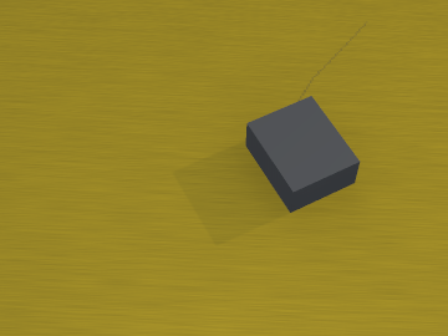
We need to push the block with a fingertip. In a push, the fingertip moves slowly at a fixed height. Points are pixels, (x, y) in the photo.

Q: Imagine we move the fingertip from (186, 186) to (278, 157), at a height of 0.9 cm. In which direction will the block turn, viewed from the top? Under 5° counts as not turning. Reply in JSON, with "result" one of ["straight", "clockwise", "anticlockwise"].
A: {"result": "straight"}
